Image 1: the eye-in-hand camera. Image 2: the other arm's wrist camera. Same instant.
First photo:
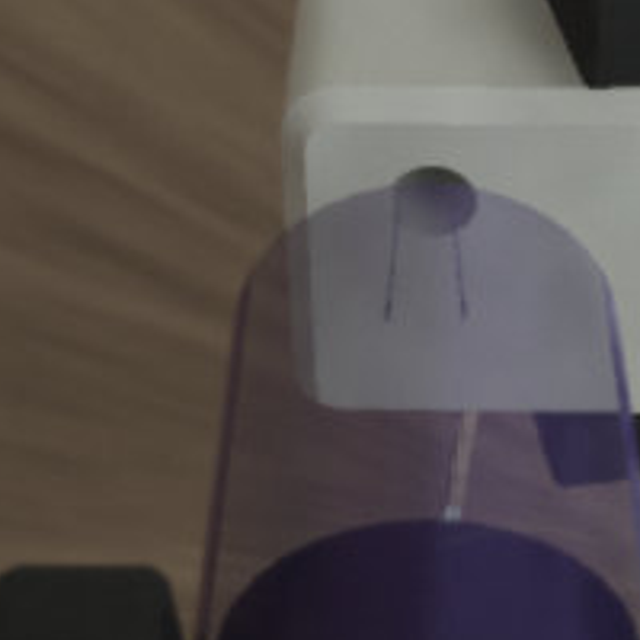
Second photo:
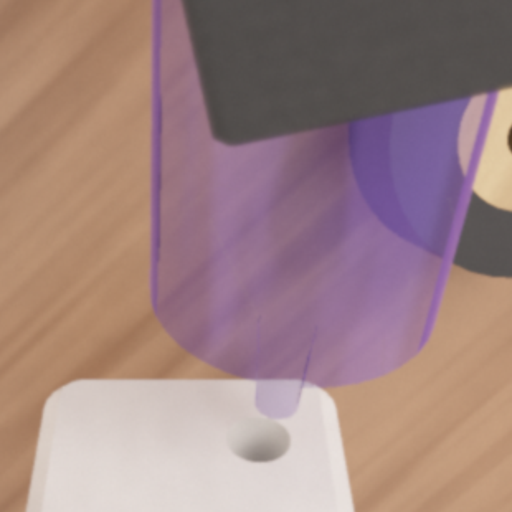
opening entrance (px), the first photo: [432, 202]
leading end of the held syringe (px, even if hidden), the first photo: [425, 221]
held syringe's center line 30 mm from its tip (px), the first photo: [427, 566]
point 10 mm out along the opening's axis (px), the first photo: [430, 299]
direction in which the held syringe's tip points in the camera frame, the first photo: [0.02, -0.64, 0.77]
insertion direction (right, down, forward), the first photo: [0.03, -0.66, 0.75]
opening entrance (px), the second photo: [258, 439]
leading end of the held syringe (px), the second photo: [276, 404]
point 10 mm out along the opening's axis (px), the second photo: [264, 354]
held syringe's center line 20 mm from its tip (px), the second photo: [303, 207]
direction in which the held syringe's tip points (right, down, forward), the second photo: [-0.03, 0.73, 0.68]
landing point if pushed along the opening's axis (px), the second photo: [273, 436]
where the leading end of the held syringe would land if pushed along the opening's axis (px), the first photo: [426, 185]
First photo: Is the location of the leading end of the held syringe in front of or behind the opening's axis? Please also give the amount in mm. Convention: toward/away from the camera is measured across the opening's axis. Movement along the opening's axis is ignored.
in front, 1.4 mm
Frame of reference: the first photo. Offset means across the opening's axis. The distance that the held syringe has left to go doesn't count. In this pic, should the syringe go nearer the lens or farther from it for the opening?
Farther
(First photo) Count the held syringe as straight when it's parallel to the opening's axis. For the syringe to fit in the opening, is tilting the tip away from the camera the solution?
No
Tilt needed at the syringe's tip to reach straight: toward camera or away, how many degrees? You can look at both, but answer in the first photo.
Toward, 2°
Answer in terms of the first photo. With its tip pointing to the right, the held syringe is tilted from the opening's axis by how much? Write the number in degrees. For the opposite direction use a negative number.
-1
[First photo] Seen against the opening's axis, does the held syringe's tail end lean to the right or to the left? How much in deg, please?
right, 1°
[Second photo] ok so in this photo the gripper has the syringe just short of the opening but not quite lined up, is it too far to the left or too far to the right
too far to the right
